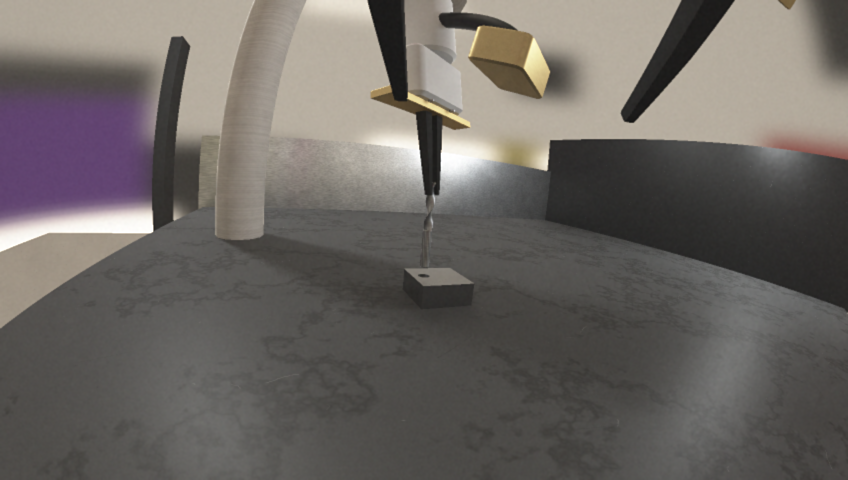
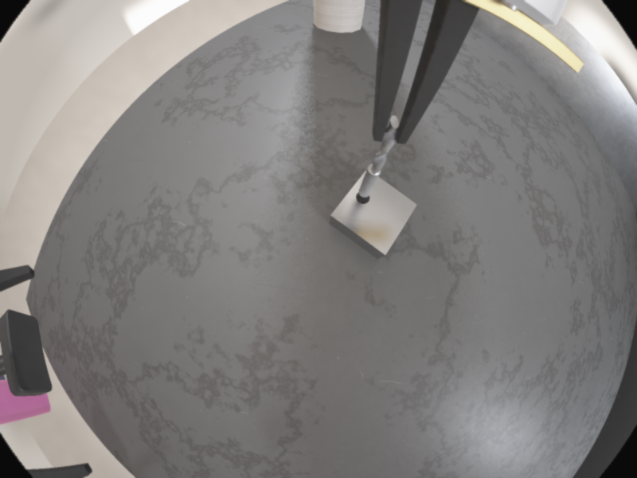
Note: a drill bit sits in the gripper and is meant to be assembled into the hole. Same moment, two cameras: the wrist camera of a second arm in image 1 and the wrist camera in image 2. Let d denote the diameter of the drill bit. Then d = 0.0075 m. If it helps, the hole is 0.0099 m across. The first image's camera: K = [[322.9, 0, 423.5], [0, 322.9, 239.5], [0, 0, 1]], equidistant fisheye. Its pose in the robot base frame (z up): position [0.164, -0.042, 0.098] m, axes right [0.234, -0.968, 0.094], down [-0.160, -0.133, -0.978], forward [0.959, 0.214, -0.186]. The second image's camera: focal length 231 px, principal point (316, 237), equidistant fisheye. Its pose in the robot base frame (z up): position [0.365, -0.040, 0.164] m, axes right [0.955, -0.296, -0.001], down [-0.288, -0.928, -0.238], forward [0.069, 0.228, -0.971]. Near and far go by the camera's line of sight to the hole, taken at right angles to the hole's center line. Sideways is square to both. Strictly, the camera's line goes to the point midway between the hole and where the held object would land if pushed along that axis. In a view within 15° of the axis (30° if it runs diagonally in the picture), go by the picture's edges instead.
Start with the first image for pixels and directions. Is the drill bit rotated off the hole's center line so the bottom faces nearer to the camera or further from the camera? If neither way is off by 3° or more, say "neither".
neither
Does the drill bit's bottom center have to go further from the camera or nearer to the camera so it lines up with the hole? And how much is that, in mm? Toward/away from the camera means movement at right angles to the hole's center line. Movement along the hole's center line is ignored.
further, 0.7 mm
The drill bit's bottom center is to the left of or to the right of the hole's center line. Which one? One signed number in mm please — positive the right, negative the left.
-0.4
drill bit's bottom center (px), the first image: (424, 266)
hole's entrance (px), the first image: (423, 275)
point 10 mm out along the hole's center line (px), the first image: (424, 264)
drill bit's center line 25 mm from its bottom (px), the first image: (427, 236)
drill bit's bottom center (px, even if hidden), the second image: (364, 192)
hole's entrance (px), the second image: (362, 197)
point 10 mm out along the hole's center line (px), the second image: (365, 191)
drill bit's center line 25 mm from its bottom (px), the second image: (372, 173)
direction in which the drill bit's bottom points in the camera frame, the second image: [0.00, 0.24, 0.97]
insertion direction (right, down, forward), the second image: [0.00, 0.24, 0.97]
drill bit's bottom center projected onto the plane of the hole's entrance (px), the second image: (361, 197)
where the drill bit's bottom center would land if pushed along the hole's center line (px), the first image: (423, 275)
